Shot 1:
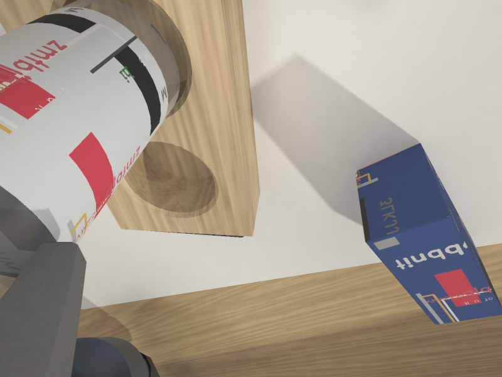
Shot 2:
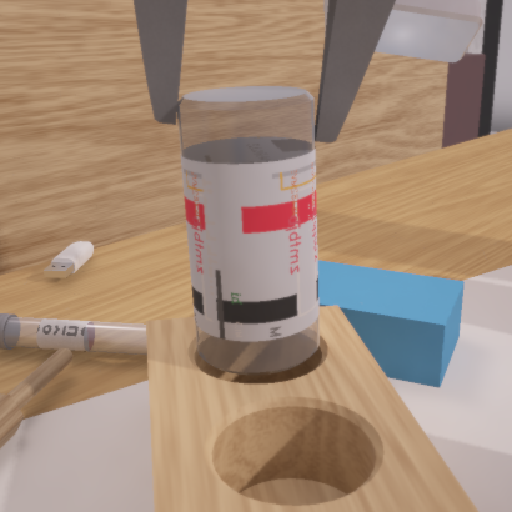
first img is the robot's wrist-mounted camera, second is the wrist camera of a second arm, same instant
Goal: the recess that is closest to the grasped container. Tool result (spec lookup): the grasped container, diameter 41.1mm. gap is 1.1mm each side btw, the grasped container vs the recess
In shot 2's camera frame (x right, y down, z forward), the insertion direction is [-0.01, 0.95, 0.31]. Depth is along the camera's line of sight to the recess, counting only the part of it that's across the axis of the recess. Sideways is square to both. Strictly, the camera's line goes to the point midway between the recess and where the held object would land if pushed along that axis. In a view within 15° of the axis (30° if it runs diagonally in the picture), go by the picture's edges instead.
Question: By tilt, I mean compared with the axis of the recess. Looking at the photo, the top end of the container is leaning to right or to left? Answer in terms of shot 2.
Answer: left
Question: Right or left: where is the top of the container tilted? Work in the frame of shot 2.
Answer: left
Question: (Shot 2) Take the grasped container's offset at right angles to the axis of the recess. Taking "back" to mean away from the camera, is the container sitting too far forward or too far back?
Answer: too far forward
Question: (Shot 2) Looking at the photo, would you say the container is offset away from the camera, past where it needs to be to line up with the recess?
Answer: No
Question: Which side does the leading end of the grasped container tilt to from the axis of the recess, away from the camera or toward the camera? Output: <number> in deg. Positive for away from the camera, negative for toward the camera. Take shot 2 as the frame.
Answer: 0
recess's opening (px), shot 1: (122, 60)
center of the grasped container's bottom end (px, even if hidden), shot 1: (122, 65)
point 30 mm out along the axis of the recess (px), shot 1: (74, 106)
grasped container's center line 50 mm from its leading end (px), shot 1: (16, 158)
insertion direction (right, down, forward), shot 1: [0.13, -0.70, 0.71]
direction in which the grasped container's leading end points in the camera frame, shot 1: [0.18, -0.69, 0.70]
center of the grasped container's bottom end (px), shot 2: (258, 347)
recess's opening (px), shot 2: (258, 348)
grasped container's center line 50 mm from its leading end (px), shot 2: (251, 204)
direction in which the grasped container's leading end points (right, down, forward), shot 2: [0.03, 0.95, 0.31]
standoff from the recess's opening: 0.001 m
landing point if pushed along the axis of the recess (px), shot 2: (258, 349)
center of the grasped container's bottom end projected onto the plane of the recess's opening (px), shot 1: (123, 64)
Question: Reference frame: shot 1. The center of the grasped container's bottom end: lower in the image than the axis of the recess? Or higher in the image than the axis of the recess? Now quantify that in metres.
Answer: lower, 0.001 m
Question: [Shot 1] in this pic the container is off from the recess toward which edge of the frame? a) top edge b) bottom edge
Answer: b
